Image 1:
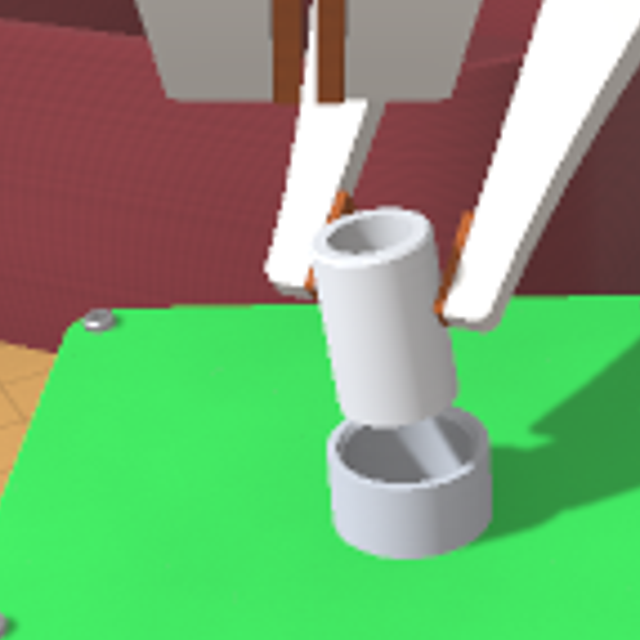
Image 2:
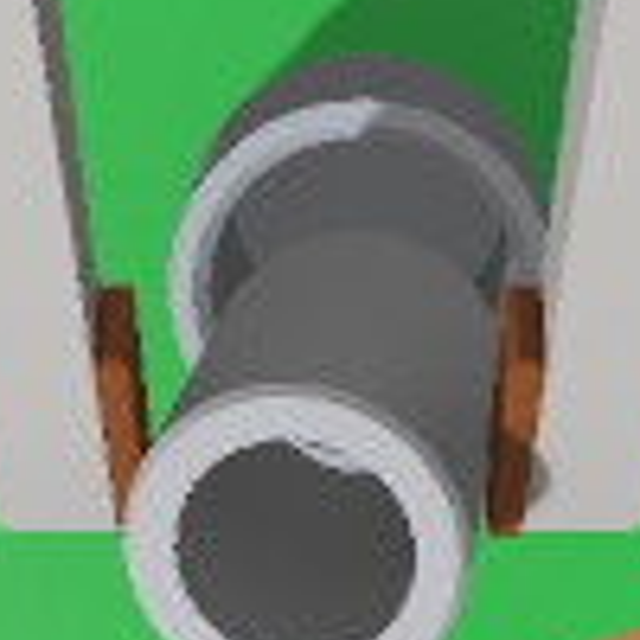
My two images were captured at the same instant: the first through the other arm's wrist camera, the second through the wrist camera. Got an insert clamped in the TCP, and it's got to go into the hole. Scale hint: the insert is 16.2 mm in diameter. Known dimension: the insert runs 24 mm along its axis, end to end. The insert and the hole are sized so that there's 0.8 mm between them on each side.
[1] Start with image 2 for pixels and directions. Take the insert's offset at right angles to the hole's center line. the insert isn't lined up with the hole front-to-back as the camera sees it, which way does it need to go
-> forward, toward the camera
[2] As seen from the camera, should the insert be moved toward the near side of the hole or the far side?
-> near
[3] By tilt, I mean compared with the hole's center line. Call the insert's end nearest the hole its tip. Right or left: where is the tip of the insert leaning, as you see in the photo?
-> right
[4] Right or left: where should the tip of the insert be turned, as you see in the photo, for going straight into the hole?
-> left
